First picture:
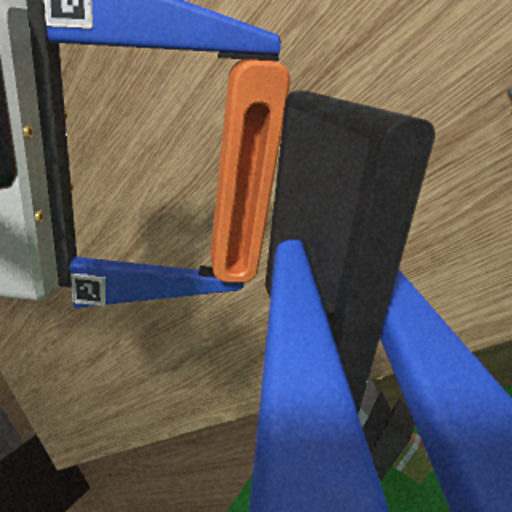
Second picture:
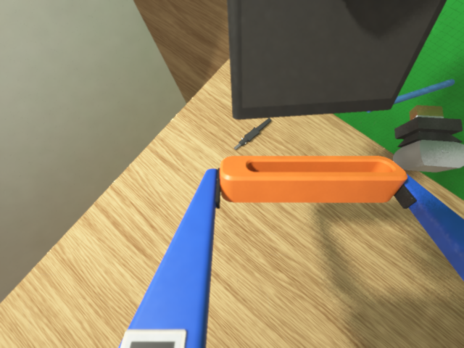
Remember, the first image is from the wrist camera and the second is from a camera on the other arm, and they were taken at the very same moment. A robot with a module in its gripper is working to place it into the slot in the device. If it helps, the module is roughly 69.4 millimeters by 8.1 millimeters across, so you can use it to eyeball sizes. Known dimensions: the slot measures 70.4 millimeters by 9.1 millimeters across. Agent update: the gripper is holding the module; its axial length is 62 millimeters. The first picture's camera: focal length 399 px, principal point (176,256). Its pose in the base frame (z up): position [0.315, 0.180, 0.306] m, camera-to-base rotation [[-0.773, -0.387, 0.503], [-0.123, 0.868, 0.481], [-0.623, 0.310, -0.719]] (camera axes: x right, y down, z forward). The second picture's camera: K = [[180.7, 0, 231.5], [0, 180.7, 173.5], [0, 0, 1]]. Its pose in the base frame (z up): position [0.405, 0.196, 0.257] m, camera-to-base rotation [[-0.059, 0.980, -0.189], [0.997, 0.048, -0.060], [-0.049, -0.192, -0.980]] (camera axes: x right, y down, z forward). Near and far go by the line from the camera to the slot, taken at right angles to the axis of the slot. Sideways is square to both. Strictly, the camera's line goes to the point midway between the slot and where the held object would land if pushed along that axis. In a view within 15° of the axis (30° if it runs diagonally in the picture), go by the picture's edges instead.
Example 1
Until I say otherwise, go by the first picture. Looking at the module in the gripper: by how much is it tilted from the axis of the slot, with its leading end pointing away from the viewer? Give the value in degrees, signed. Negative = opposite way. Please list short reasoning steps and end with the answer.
If it were straight, the module would be seen about 27° from end-on
It's seen about 24° from end-on
Its rear end leans 27 - 24 = 3° toward the viewer, so its leading end points away from the viewer
So: 3
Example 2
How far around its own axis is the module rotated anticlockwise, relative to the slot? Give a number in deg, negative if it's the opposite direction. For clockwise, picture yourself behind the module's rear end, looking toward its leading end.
3
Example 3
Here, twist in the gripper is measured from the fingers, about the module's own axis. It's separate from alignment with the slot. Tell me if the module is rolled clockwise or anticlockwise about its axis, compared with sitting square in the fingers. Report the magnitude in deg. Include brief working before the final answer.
Across its leading end, its midline runs from (273,202) to (298,202)
Square in the fingers, that would run from (273,202) to (298,202)
So it's rolled about 0°
So: 0 degrees
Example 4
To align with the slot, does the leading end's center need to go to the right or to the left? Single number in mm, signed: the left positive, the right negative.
11.1
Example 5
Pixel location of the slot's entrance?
(246,198)
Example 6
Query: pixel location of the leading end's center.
(285,202)
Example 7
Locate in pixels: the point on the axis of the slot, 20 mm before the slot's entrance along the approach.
(256,219)
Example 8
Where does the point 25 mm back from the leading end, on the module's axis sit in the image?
(309,231)
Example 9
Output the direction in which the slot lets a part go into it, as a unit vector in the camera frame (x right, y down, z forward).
[-0.02, -0.49, 0.87]
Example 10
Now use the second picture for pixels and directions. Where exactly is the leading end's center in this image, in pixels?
(310,111)
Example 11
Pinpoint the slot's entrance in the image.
(319,165)
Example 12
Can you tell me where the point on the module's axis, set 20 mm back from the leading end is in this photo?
(322,58)
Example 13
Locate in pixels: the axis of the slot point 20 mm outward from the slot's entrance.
(333,127)
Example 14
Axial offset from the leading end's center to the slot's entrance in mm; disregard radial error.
23.7 mm
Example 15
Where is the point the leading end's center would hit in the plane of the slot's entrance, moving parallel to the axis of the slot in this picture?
(298,156)
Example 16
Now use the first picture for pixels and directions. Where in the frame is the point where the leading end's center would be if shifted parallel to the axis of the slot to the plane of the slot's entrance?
(269,179)
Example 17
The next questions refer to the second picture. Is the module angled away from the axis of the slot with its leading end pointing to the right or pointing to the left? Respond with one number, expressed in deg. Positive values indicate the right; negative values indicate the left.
2
